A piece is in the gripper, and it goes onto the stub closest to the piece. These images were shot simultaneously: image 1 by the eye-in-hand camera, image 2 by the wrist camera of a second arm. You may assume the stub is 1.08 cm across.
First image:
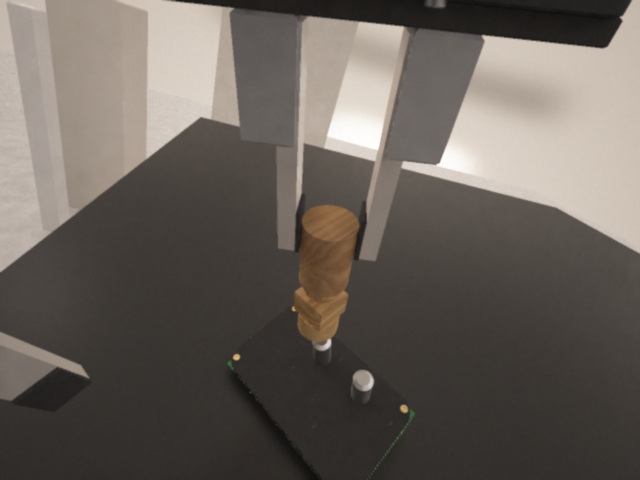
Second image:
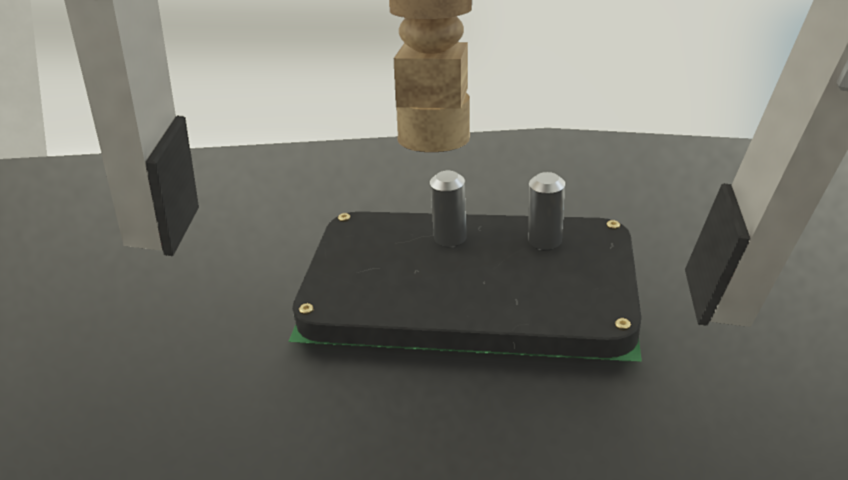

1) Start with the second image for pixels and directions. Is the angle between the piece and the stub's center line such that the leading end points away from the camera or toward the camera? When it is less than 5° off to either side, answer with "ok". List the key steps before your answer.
Leading end at [433, 139]
30 mm back along its center line: [431, 39]
If it were straight, that would be at [427, 43]
The difference has a component of 4.6 px away from the camera
At about 1.29 px/mm, that's 4.6 / 1.29 = 3.6 mm
Its tail end leans asin(3.6 / 30) = 7° that way, so its leading end points toward the camera
Answer: toward
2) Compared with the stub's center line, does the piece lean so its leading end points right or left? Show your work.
Leading end at [433, 139]
30 mm back along its center line: [431, 39]
If it were straight, that would be at [427, 43]
The difference has a component of 4.2 px right
At about 3.55 px/mm, that's 4.2 / 3.55 = 1.2 mm
Its tail end leans asin(1.2 / 30) = 2° that way, so its leading end points left
Answer: left
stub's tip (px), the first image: [321, 339]
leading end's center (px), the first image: [317, 324]
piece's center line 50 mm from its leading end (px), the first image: [325, 260]
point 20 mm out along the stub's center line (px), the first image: [320, 322]
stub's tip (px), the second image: [446, 176]
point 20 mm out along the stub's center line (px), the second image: [443, 117]
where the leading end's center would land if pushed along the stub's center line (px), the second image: [436, 174]
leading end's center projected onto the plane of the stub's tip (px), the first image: [318, 335]
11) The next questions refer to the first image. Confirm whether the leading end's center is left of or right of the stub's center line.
left
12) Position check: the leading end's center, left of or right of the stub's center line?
left
